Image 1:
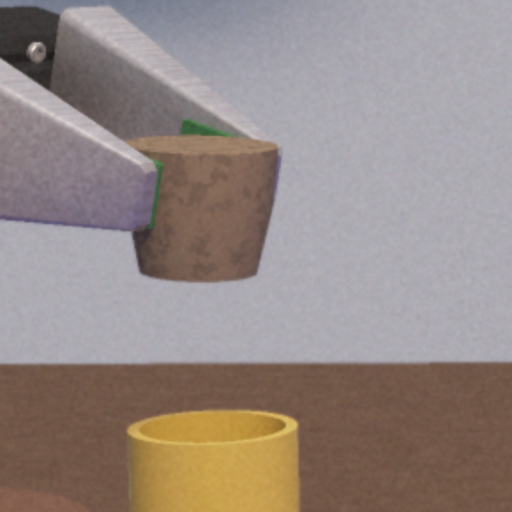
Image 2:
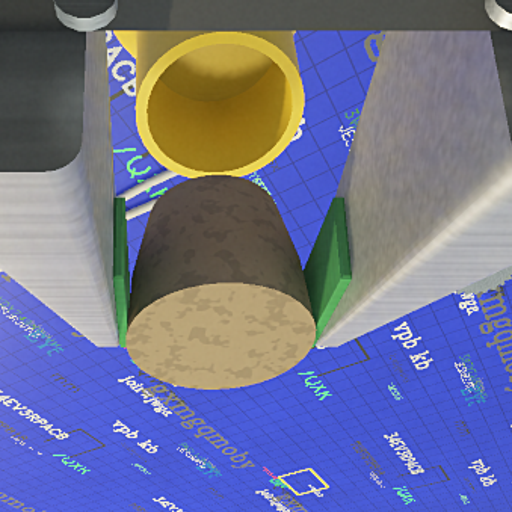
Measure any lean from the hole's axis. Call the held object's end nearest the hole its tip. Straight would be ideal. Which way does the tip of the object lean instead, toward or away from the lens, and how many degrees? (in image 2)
Toward the lens, 3°
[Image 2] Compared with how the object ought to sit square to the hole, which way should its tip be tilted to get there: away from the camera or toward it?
Away from the camera
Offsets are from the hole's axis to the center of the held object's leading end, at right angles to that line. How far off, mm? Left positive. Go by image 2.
3.0 mm
